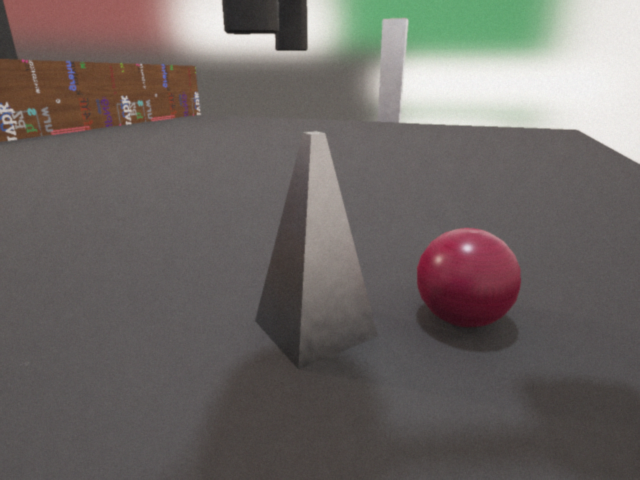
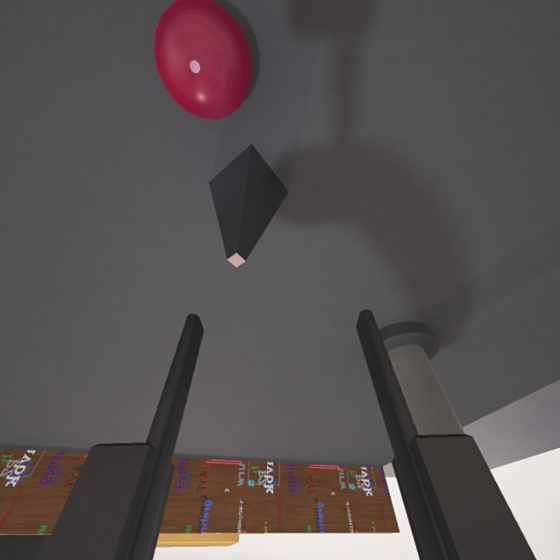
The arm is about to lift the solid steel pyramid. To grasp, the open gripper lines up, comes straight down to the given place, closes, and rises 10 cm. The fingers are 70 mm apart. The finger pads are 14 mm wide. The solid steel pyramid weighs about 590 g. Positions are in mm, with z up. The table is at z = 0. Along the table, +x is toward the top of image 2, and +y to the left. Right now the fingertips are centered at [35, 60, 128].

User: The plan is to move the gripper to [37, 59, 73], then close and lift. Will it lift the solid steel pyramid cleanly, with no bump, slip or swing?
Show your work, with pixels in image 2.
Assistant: Open fingertips: [222, 248] and [337, 246]
Their height above the table: 73 mm
Way in: clear.
The fingers overlap it by 23 mm from their tips.
They only catch its edge, so the first finger pushes it aside.
Answer: No.

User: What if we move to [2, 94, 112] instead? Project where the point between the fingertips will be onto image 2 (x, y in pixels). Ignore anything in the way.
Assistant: [221, 337]

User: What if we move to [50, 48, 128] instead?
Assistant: [309, 297]

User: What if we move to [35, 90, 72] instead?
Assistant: [230, 249]

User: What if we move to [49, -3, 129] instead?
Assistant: [432, 299]
